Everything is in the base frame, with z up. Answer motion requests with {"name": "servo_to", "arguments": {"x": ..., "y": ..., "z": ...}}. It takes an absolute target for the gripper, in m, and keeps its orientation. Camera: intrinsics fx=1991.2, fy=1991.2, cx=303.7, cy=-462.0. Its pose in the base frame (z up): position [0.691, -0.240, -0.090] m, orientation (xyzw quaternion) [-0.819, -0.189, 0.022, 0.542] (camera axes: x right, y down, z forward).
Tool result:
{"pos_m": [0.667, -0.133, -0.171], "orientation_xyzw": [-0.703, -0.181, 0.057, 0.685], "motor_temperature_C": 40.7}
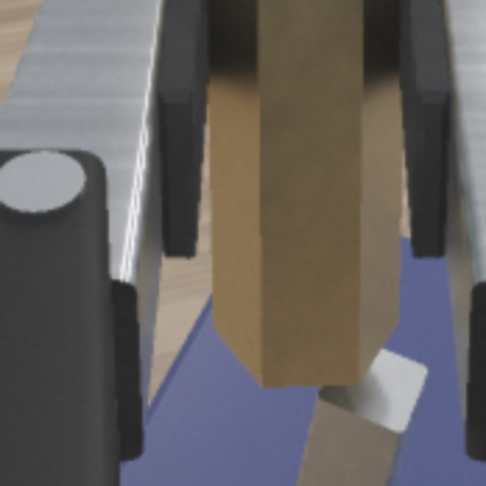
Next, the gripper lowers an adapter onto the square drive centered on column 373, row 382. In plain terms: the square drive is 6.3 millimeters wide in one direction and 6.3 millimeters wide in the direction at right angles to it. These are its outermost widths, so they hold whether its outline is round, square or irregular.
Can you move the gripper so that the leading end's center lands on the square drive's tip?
{"name": "servo_to", "arguments": {"x": 0.672, "y": -0.133, "z": -0.173}}
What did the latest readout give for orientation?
[-0.703, -0.181, 0.057, 0.685]
